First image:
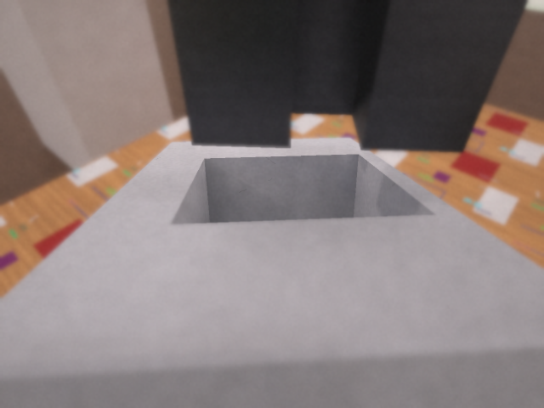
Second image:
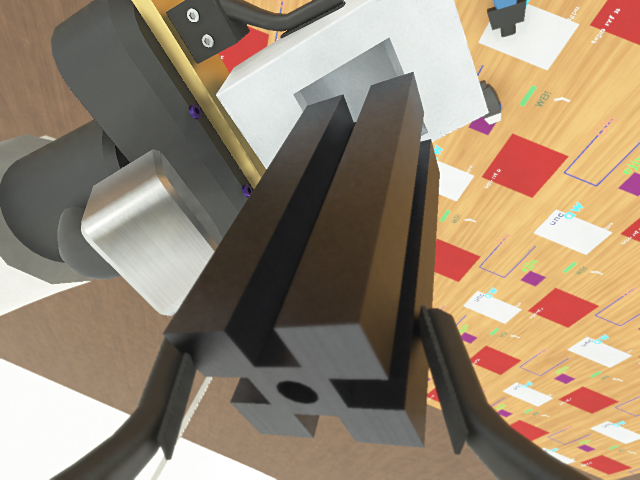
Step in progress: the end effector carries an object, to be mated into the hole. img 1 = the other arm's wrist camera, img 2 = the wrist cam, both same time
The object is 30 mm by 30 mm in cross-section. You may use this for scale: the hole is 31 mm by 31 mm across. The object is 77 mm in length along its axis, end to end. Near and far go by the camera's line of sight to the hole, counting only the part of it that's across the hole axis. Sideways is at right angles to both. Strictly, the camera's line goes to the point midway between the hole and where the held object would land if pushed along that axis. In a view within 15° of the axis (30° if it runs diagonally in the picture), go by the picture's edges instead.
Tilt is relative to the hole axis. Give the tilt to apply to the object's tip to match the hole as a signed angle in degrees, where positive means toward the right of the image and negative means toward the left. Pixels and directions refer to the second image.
-19.2°

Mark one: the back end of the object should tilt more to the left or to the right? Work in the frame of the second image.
right

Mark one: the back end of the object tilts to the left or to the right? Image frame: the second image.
left

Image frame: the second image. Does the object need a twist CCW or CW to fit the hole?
It needs a 6.5° twist CCW.

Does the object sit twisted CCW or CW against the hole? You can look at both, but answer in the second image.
It sits twisted 6.5° CW.

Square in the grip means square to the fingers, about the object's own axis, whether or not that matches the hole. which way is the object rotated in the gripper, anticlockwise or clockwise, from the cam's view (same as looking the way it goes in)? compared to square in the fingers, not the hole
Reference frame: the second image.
anticlockwise

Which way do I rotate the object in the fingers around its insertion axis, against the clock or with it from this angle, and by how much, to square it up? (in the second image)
With the clock, 23.7°

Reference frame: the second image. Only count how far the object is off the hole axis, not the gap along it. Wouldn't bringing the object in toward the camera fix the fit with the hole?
Yes
